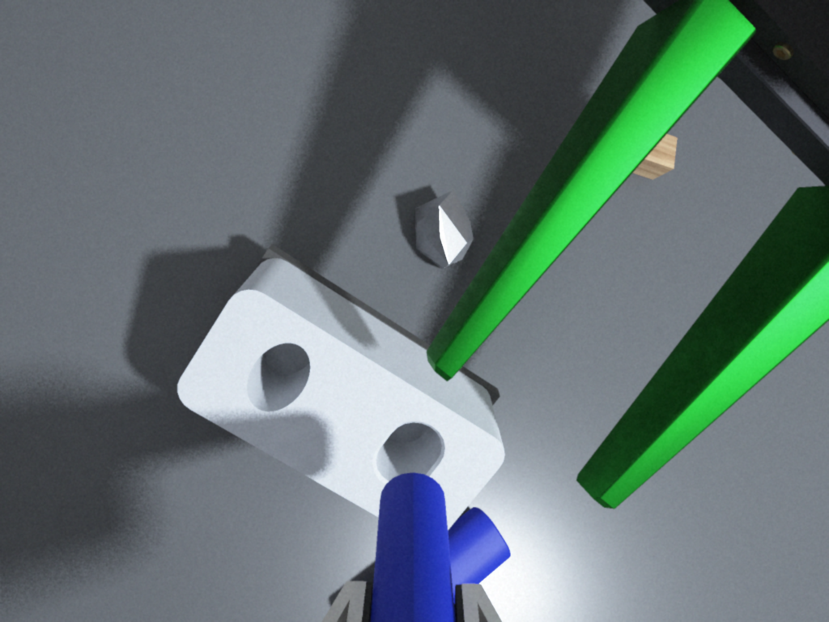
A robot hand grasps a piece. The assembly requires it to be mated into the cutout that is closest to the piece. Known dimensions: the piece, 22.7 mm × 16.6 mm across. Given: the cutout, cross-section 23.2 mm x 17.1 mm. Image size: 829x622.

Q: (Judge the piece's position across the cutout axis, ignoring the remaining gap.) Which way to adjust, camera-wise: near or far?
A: Far.

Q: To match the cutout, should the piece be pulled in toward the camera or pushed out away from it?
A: Pushed out

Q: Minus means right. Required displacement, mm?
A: 1.0 mm

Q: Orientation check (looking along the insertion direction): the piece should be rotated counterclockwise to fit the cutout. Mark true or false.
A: False

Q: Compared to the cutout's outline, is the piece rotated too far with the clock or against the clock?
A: against

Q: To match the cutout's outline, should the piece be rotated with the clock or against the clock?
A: with
